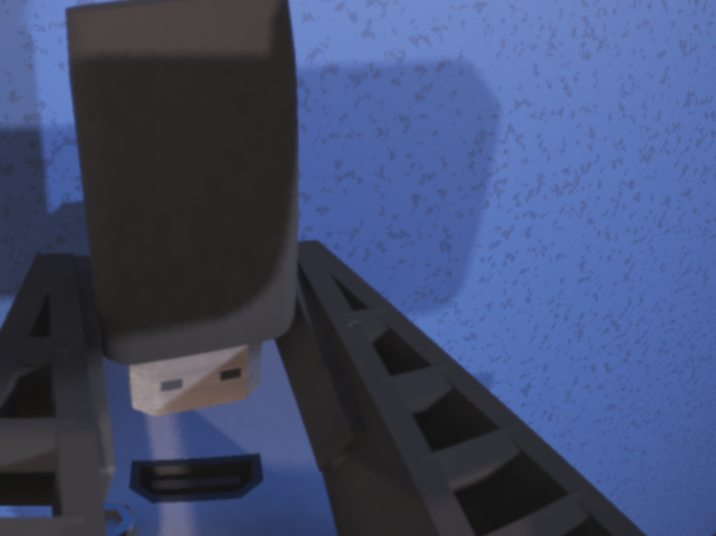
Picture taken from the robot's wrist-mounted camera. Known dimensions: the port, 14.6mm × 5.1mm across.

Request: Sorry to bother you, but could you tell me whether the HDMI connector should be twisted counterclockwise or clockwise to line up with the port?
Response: Clockwise
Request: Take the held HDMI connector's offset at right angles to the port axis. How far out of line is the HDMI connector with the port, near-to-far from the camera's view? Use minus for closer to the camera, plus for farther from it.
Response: -2 mm
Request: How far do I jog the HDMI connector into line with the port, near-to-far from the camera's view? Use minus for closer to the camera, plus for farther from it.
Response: +2 mm
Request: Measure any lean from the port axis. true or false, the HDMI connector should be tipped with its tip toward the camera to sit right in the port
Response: false
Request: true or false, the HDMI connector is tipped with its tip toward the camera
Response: true
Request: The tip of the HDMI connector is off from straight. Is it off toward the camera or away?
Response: toward
